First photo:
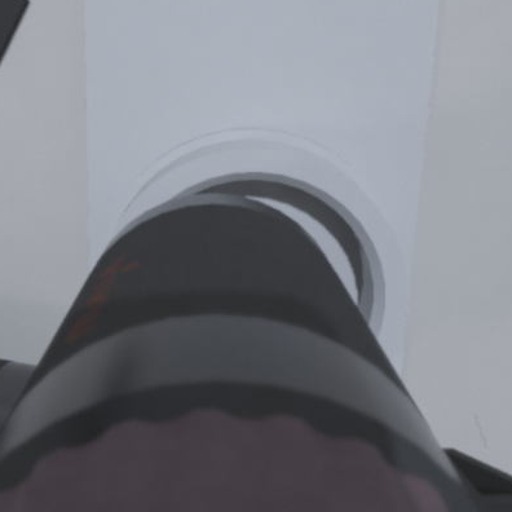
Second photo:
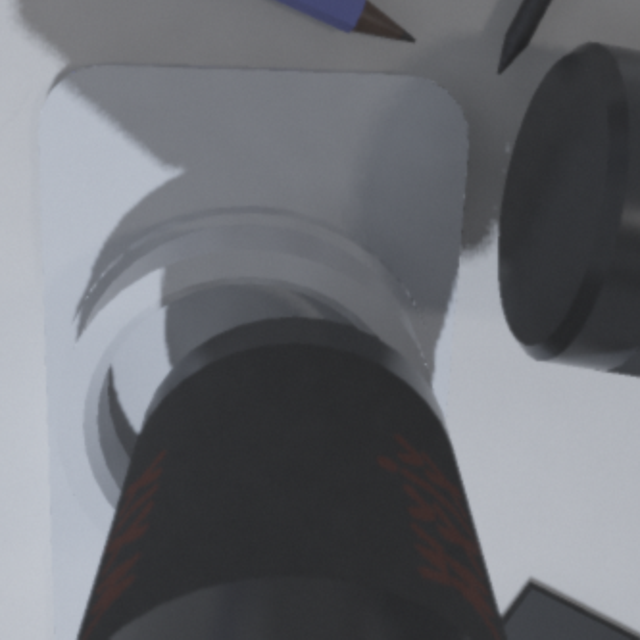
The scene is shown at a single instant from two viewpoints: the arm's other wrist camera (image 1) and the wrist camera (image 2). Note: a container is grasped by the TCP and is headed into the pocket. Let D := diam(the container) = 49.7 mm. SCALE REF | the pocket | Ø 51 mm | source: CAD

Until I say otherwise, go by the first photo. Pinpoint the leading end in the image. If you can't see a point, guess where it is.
(213, 315)
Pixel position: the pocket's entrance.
(251, 302)
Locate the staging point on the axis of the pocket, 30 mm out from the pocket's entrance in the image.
(258, 376)
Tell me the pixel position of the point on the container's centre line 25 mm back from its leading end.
(213, 377)
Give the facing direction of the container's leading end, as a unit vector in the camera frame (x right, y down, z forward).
[-0.01, -0.20, 0.98]
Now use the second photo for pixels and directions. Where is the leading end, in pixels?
(294, 452)
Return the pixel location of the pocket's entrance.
(247, 430)
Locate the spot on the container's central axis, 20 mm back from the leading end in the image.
(293, 532)
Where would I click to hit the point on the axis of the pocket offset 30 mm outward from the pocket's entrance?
(241, 543)
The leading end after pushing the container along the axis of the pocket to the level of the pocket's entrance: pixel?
(293, 430)
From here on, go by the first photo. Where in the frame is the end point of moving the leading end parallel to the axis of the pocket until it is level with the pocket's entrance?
(213, 301)
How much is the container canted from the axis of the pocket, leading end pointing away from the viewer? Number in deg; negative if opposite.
1.3
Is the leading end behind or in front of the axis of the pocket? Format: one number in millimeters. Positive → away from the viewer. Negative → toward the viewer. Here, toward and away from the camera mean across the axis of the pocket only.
-0.4
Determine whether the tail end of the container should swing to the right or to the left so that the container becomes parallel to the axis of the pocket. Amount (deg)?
Left, 1.5°
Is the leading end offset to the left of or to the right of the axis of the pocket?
Left
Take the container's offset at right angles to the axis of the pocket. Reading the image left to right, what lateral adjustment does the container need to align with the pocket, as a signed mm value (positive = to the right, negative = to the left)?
+7.8 mm
